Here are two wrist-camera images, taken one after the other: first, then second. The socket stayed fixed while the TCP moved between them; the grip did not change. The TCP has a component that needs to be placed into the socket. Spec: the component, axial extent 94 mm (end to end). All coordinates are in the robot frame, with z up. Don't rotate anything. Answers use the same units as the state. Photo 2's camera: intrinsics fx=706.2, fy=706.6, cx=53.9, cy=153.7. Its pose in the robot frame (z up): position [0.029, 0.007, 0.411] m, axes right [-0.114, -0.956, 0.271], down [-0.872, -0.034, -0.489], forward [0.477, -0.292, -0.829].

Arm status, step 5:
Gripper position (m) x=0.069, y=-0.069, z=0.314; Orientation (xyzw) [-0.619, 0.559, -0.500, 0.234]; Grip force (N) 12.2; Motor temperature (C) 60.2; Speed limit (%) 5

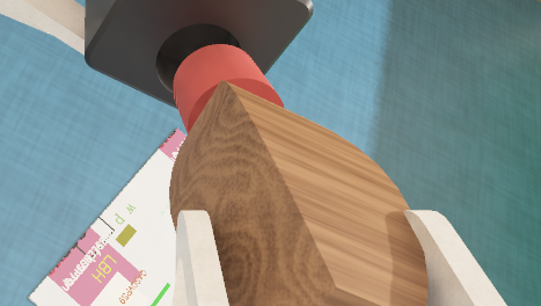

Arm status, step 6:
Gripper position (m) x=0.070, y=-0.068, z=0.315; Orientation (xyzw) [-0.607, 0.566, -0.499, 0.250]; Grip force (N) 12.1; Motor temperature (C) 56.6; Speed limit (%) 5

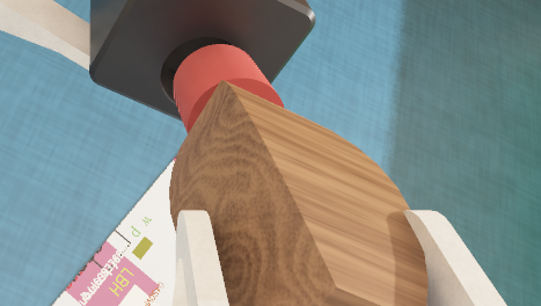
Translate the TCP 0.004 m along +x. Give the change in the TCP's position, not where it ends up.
x=0.004, y=0.000, z=0.000
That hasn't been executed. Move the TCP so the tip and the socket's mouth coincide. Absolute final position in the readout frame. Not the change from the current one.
x=0.076, y=-0.068, z=0.310
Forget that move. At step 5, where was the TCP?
x=0.069, y=-0.069, z=0.314
